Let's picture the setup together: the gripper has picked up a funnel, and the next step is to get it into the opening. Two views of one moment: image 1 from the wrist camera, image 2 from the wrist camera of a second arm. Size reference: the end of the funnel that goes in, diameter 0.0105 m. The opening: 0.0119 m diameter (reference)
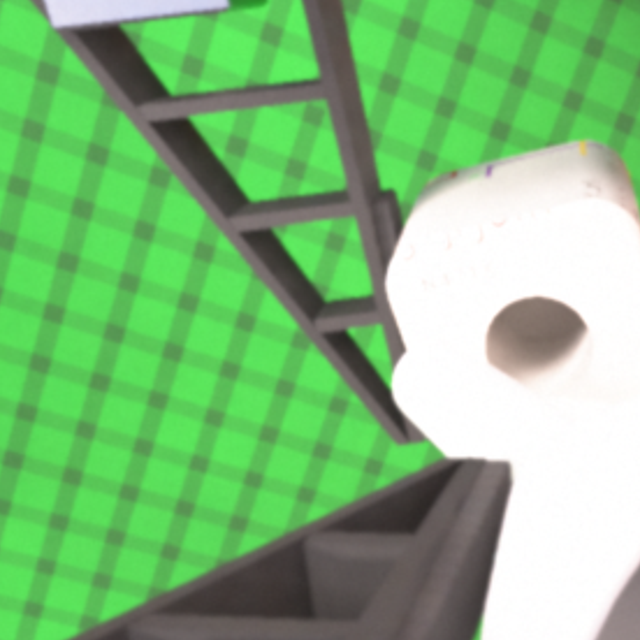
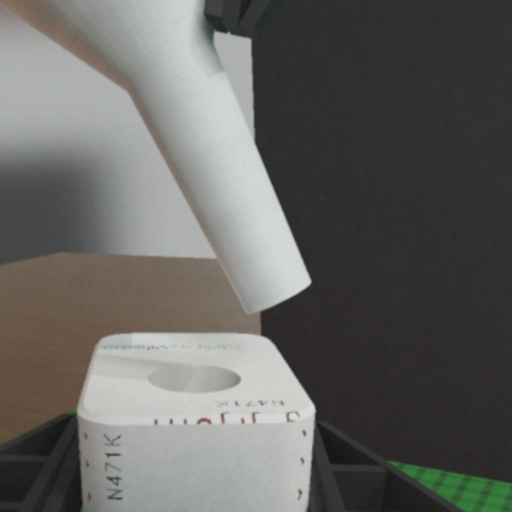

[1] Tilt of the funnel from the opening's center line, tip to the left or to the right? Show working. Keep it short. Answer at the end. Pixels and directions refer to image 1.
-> Tip at (434, 381)
30 mm back along its center line: (583, 498)
If it were straight, that would be at (401, 523)
The difference has a component of 177.6 px to the right
At about 12.63 px/mm, that's 177.6 / 12.63 = 14.1 mm
Its back end leans asin(14.1 / 30) = 28° that way, so its tip points to the left
=> left
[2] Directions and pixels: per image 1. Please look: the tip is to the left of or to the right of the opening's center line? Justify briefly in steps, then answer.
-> Tip at (434, 381), opening at (539, 347)
Gap along the axis ≈ 10.9 mm
Pushed straight in, it lands at (442, 343)
Its miss has a component of 95.9 px to the left
Scale that way ≈ 9.54 px/mm
Offset = 95.9 / 9.54 = 10.1 mm
=> left
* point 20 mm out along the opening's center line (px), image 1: (536, 421)
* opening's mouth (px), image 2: (194, 378)
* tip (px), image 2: (278, 297)
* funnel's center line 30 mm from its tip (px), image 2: (157, 42)
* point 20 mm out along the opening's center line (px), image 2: (195, 213)
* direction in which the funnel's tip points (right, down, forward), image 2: [0.45, 0.85, 0.27]
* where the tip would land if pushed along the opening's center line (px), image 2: (273, 384)
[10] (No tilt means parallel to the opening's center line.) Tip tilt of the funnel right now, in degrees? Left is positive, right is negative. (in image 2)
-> -28°
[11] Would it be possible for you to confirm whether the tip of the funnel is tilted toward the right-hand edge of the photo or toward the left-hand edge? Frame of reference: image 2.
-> It is tilted toward the right-hand edge.
